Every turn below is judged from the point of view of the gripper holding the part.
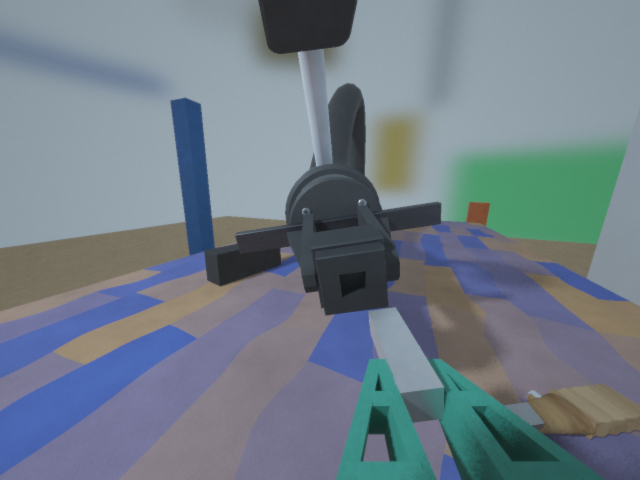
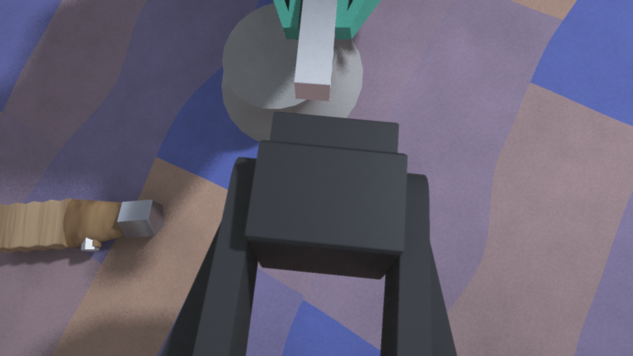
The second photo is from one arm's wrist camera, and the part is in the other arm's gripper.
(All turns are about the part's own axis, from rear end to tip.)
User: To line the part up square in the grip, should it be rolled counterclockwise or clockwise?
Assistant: clockwise
